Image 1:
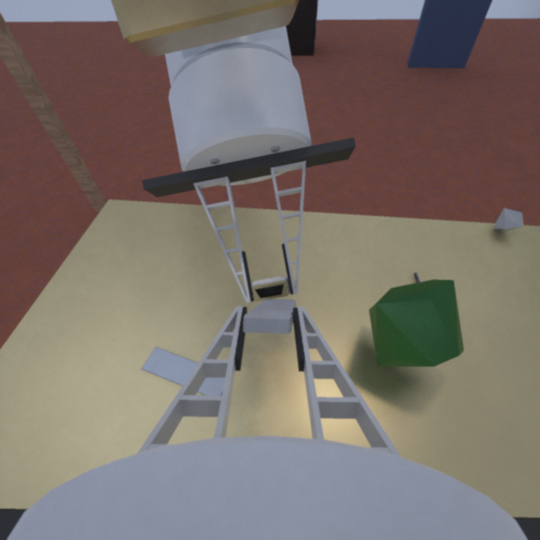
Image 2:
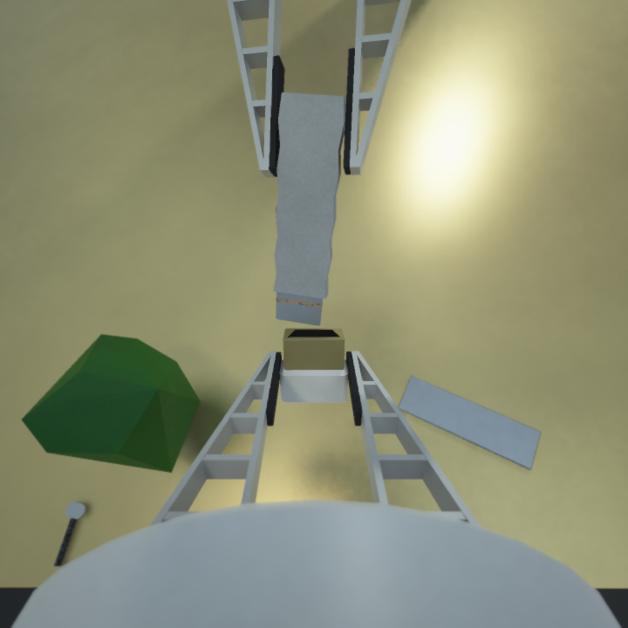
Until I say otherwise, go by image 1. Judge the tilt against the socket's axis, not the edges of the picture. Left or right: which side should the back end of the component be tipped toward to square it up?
Right
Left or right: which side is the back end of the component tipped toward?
Left
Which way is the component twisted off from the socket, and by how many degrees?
Clockwise, 11.1°
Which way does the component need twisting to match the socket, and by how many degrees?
Counterclockwise, 11.1°
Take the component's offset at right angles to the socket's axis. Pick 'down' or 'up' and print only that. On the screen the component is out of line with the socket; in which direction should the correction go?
up
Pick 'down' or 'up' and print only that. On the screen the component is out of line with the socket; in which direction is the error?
down
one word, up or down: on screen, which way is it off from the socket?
down
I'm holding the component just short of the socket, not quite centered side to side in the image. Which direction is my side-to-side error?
Rightward.
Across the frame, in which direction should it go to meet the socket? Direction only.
left
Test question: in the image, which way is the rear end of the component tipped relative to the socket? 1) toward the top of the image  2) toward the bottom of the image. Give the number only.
1
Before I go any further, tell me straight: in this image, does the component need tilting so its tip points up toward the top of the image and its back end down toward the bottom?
Yes
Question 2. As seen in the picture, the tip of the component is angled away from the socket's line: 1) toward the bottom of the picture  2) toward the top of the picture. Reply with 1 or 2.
1
